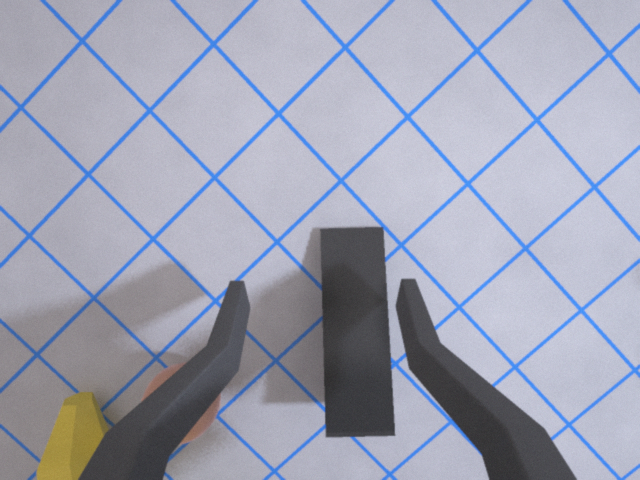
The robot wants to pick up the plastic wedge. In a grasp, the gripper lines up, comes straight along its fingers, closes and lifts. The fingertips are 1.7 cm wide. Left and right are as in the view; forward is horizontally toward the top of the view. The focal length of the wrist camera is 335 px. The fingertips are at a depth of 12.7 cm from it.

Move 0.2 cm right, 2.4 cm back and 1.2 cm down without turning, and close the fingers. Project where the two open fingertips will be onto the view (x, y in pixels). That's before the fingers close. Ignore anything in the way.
[259, 343] and [394, 341]

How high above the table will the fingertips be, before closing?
1.1 cm

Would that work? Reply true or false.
true

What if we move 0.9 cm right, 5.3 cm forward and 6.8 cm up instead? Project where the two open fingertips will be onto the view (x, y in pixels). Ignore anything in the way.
[202, 84] and [554, 78]

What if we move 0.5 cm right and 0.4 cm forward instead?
[261, 285] and [412, 283]
